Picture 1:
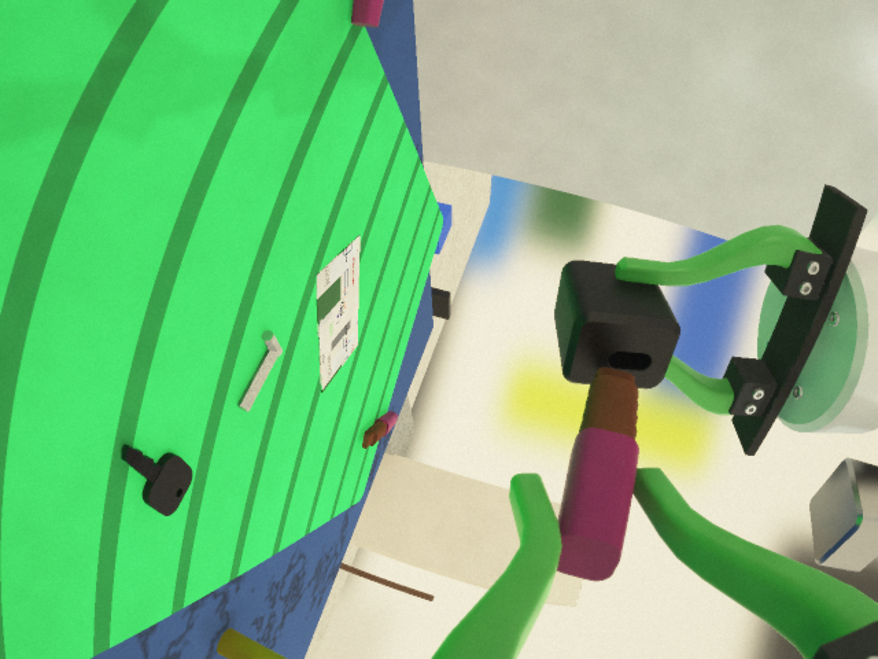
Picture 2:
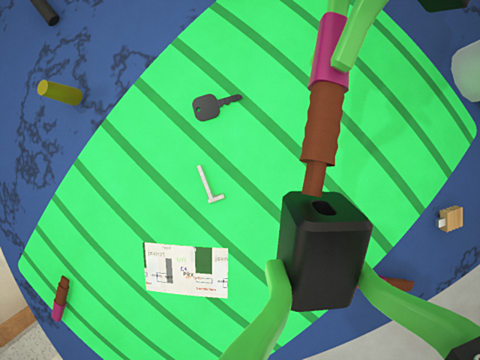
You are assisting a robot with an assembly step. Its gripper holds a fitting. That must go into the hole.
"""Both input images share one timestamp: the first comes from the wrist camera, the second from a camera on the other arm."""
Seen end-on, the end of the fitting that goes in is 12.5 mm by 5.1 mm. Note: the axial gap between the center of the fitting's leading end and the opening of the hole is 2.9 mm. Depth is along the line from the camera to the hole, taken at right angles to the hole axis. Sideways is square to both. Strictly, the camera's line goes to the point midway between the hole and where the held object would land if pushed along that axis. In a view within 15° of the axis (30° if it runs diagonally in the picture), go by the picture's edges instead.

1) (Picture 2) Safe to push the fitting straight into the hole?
Not yet. Swing the fitting's tail end 4 degrees left and 19 degrees toward the camera, pivoting on its tip. Move the fitting 5.2 mm right and 2.8 mm toward the camera. Then push it straight in.
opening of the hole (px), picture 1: (630, 361)
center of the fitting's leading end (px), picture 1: (615, 376)
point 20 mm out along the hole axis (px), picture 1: (643, 406)
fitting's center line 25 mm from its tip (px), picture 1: (609, 419)
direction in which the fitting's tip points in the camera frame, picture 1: [0.38, -0.37, 0.85]
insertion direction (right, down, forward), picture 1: [0.12, -0.57, 0.81]
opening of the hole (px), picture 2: (323, 207)
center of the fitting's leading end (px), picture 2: (310, 195)
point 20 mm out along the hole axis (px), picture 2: (330, 151)
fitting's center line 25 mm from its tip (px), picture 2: (322, 128)
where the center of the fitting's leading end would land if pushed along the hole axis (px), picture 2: (309, 202)
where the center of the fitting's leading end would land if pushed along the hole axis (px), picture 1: (613, 370)
